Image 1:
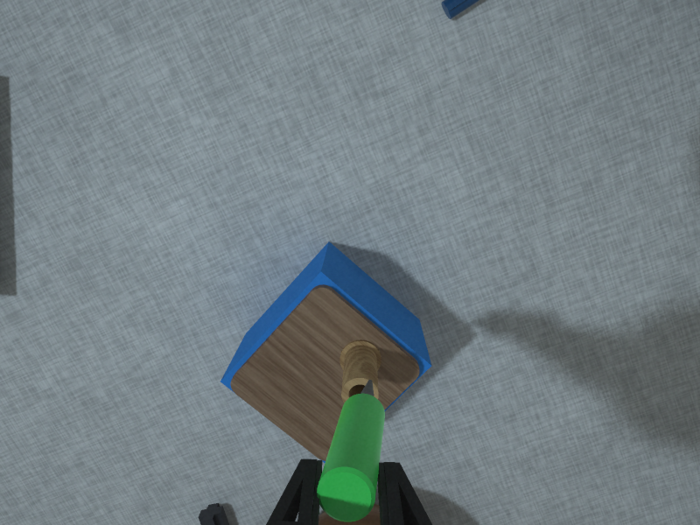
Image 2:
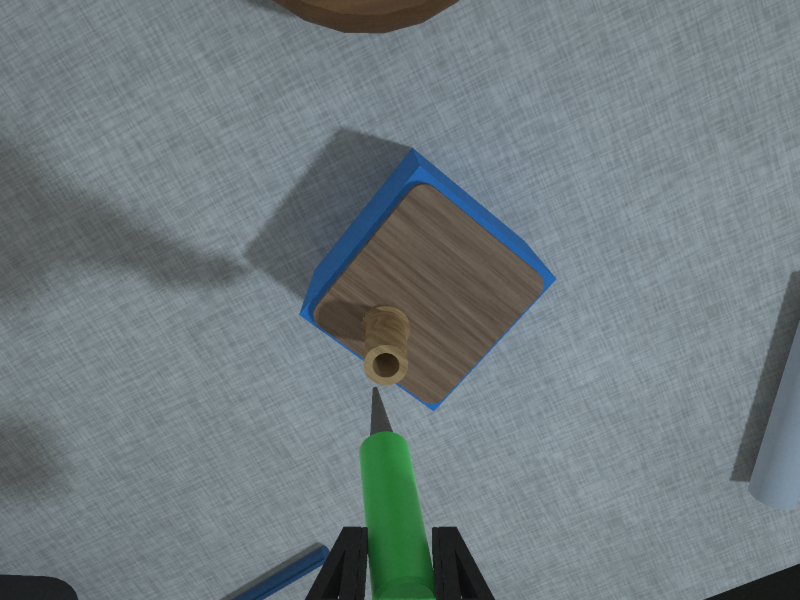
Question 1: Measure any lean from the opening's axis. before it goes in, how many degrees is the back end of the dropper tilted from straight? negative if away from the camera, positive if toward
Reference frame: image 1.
+8°
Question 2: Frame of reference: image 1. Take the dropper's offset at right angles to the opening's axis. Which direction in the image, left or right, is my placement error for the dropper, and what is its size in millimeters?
Right, 4 mm
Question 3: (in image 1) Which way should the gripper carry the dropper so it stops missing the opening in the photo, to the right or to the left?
It should carry it to the left.
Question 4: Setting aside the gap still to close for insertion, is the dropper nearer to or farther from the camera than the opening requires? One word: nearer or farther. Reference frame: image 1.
nearer
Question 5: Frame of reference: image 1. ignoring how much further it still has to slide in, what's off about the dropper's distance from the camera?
it's too close
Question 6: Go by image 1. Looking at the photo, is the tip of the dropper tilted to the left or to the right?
To the right.
